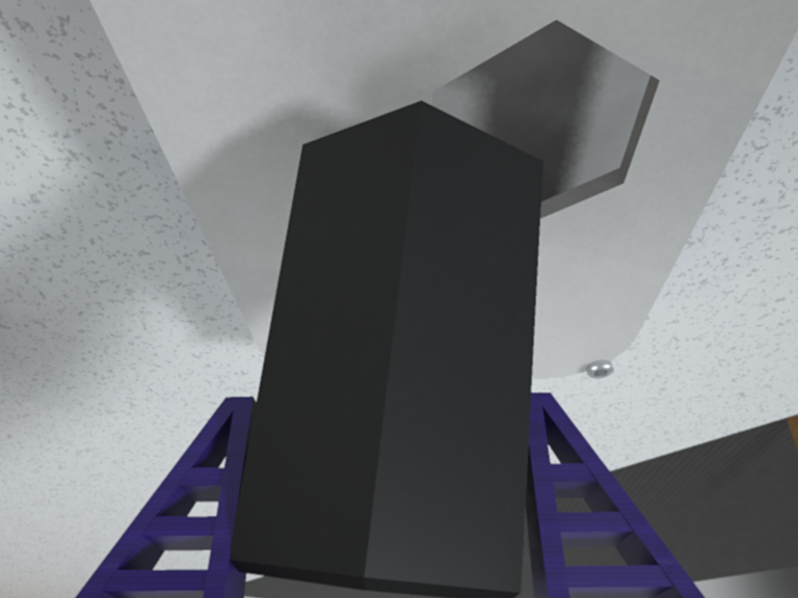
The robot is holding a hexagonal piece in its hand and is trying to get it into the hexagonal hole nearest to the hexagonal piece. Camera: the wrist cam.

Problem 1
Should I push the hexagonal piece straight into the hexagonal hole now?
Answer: No. Swing the hexagonal piece's tail end 9° right and 11° toward the camera, pivoting on its tip. Move the hexagonal piece 17.1 mm right and 4.6 mm away from the camera. Then push it straight in.
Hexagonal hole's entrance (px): (535, 141)
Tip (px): (422, 187)
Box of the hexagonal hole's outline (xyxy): [432, 27, 654, 222]
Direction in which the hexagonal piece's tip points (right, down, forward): [0.11, -0.96, 0.27]
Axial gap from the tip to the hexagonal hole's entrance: 11.1 mm
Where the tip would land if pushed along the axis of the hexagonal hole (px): (420, 134)
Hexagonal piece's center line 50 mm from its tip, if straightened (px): (432, 532)
